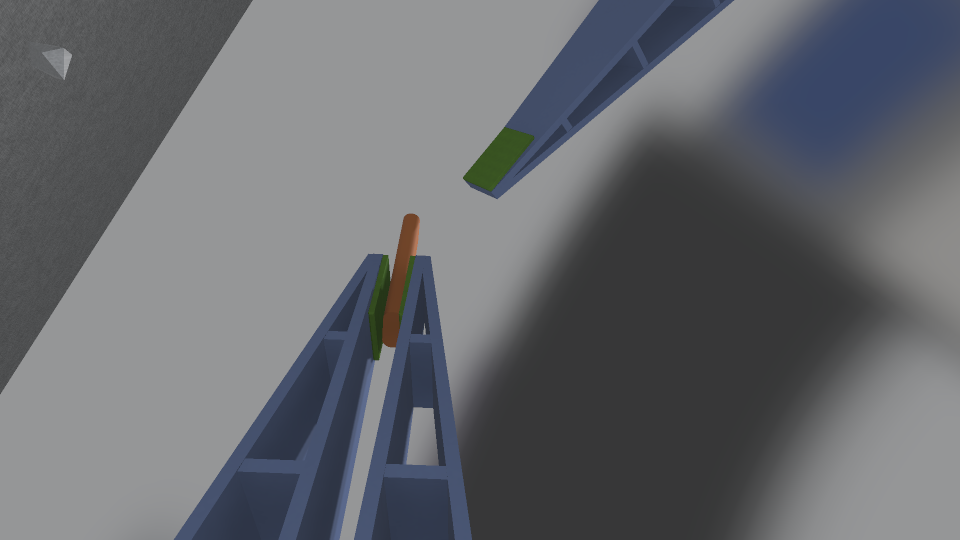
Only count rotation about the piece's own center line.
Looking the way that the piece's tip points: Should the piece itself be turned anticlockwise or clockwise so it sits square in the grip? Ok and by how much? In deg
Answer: anticlockwise, 6 degrees

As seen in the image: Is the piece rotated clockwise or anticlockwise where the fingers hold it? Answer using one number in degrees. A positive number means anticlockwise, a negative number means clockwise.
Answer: -6

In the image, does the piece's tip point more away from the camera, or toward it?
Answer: away

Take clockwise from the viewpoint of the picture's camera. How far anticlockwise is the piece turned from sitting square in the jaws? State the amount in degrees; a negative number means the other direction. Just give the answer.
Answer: -6
